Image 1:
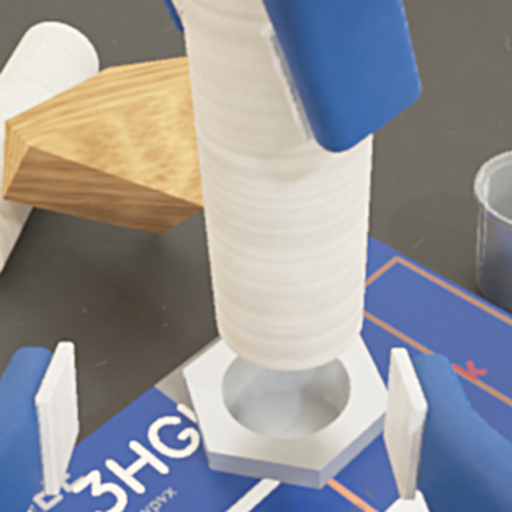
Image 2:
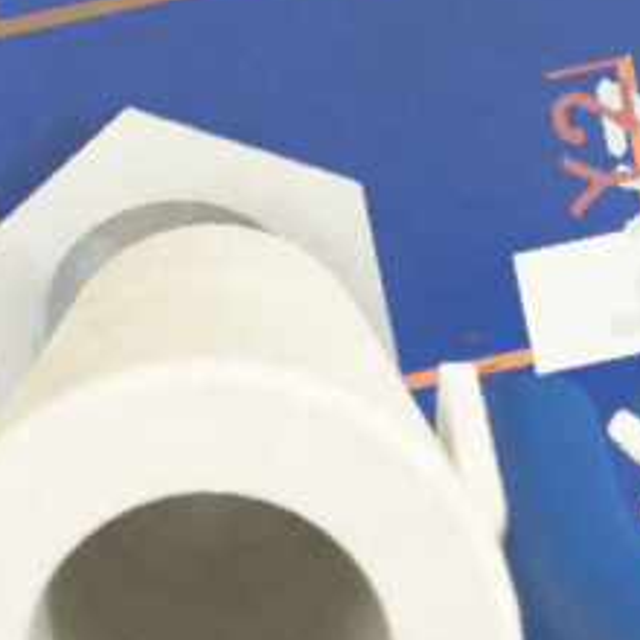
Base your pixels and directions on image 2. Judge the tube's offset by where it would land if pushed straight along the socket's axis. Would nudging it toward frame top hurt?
No
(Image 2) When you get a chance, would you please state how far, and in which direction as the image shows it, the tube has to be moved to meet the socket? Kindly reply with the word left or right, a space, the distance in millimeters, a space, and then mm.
left 3 mm
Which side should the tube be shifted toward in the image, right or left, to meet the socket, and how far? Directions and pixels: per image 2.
Left, 3 mm
